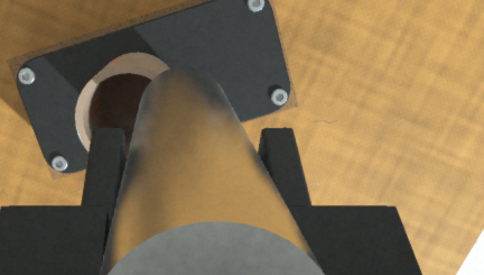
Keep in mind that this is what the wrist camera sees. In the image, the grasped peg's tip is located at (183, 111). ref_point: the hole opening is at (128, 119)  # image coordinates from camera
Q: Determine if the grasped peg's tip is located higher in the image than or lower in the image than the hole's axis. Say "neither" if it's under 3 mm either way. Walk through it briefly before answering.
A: Tip at (183, 111), hole at (128, 119)
Gap along the axis ≈ 0.6 mm
Pushed straight in, it lands at (183, 111)
Its miss has a component of 8.4 px up in the image
Scale that way ≈ 3.43 px/mm
Offset = 8.4 / 3.43 = 2.4 mm
=> neither
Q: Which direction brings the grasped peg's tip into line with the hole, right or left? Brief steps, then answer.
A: Tip at (183, 111), hole at (128, 119)
Gap along the axis ≈ 0.6 mm
Pushed straight in, it lands at (183, 111)
Its miss has a component of 54.8 px right
Scale that way ≈ 3.46 px/mm
Offset = 54.8 / 3.46 = 15.8 mm
=> Left
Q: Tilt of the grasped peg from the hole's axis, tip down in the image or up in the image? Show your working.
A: Tip at (183, 111)
50 mm back along its center line: (190, 163)
If it were straight, that would be at (190, 154)
The difference has a component of 8.8 px down in the image
At about 4.82 px/mm, that's 8.8 / 4.82 = 1.8 mm
Its tail end leans asin(1.8 / 50) = 2° that way, so its tip points up in the image
=> Up
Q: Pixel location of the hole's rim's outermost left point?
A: (83, 119)
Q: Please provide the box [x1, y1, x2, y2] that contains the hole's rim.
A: [83, 73, 174, 163]
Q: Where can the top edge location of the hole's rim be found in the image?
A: (127, 73)
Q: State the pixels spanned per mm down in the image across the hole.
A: 3.4
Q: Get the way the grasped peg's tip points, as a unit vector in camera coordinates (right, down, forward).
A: [0.00, -0.32, 0.95]
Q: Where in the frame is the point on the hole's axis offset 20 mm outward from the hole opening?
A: (123, 134)
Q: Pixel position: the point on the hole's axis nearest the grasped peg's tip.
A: (128, 119)
